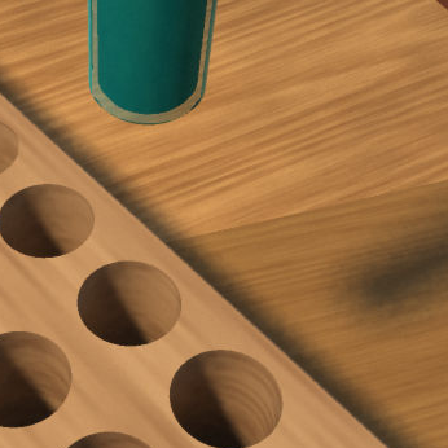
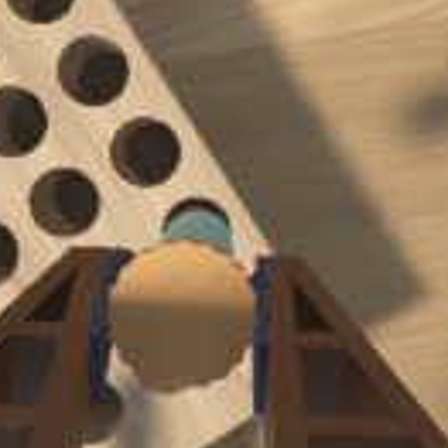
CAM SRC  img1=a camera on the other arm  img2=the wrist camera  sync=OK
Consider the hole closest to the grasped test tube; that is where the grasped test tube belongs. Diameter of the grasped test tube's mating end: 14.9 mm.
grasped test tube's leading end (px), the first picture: (147, 88)
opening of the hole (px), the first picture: (129, 302)
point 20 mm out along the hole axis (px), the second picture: (195, 237)
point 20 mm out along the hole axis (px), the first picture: (133, 228)
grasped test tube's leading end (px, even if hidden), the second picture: (198, 244)
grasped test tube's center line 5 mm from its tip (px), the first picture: (148, 56)
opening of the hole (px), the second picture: (196, 231)
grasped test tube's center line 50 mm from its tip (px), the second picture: (193, 267)
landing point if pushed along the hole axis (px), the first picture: (133, 299)
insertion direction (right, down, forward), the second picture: [-0.11, -0.08, 0.99]
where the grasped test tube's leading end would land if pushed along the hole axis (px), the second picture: (200, 230)
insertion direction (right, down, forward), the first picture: [0.01, 0.56, 0.83]
